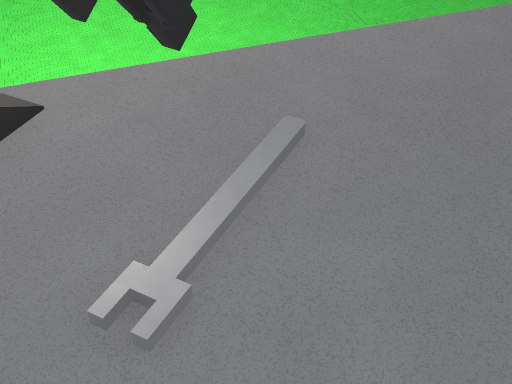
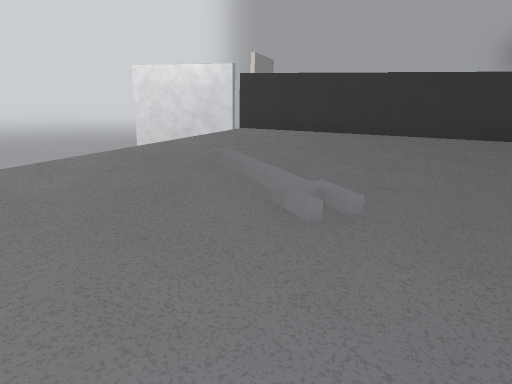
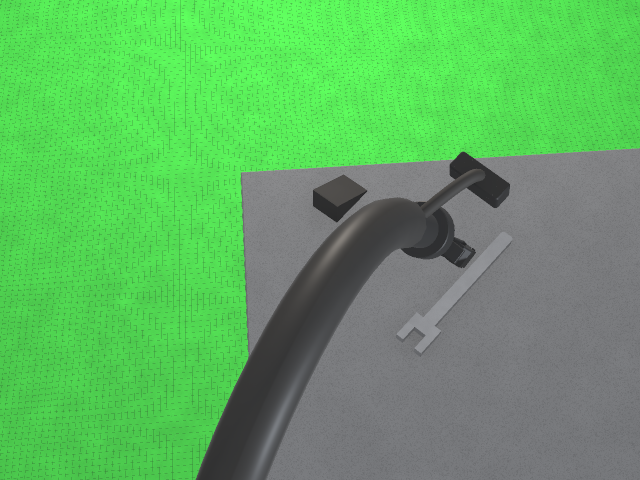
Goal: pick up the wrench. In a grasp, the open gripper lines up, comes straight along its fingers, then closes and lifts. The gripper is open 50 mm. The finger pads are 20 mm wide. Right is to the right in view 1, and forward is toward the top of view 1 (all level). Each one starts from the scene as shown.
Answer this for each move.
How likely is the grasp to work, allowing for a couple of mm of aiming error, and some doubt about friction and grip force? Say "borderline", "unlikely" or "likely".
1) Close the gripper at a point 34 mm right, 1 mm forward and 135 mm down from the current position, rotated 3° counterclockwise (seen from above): likely
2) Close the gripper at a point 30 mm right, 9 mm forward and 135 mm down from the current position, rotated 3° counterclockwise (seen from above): likely
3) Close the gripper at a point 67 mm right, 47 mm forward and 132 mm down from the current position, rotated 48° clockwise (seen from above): unlikely
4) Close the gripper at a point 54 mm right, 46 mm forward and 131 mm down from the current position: borderline
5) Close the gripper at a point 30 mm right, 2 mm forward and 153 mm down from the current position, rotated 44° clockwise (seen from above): unlikely
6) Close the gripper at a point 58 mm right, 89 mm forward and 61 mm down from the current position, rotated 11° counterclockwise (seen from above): unlikely
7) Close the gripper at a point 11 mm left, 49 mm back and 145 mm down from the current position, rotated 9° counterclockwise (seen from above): unlikely
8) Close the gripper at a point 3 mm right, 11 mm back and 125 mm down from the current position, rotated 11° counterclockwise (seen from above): unlikely
